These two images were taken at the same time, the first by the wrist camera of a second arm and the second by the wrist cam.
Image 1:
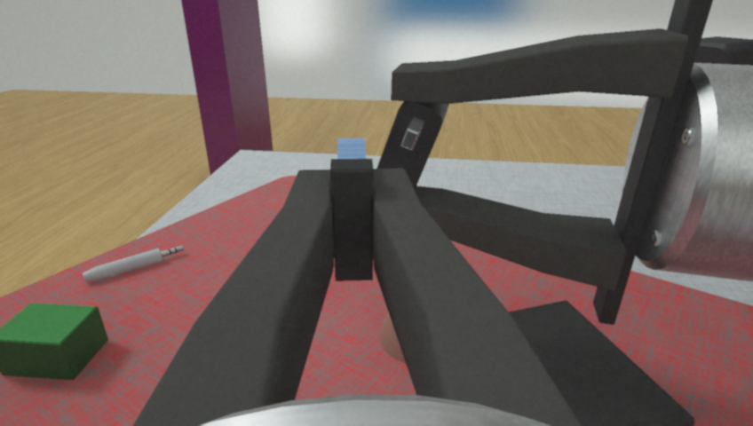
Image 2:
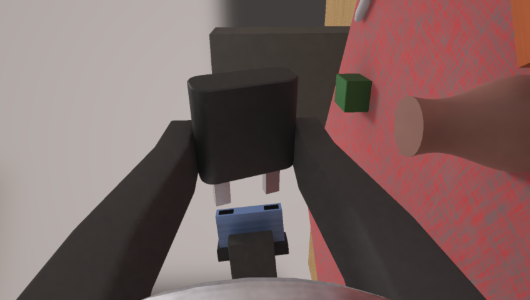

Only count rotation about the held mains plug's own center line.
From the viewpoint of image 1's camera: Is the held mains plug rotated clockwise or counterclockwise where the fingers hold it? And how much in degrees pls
18.0 deg clockwise

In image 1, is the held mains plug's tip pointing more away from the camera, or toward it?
Toward

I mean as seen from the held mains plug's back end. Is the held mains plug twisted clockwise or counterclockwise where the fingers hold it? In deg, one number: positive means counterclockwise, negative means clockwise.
18.0

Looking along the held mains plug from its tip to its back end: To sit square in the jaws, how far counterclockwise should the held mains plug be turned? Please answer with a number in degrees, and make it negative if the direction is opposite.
18.0

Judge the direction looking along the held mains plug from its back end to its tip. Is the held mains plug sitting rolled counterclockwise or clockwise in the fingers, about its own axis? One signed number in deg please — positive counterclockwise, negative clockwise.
18.0
